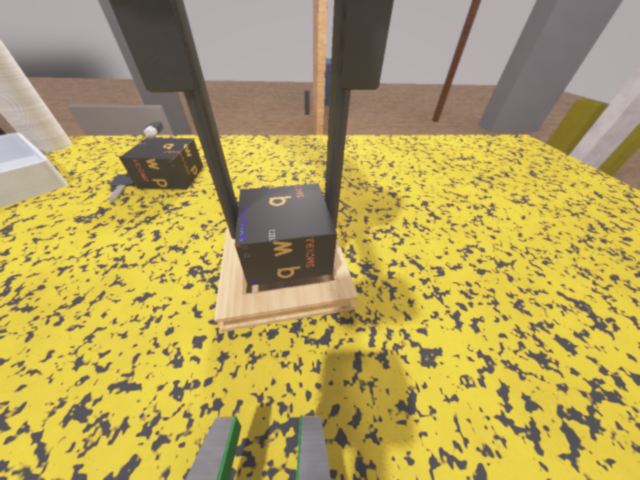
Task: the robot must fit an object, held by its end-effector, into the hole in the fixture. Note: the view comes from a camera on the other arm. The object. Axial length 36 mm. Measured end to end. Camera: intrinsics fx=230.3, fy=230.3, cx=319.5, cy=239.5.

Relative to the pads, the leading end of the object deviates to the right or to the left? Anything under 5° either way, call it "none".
none
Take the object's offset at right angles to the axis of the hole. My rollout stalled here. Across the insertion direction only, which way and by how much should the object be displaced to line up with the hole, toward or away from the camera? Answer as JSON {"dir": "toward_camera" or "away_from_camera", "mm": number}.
{"dir": "away_from_camera", "mm": 1.7}
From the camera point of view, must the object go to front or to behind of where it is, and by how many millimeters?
To behind, 1.7 mm
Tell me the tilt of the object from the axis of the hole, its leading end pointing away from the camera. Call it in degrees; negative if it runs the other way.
0
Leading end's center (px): (287, 250)
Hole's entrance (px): (287, 252)
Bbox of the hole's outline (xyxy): [245, 223, 335, 292]
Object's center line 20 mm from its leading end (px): (285, 229)
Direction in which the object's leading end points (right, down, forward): [-0.03, 0.72, 0.69]
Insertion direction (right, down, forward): [-0.03, 0.72, 0.69]
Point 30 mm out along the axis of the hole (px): (284, 221)
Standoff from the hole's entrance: 4.7 mm
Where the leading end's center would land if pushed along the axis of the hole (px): (288, 254)
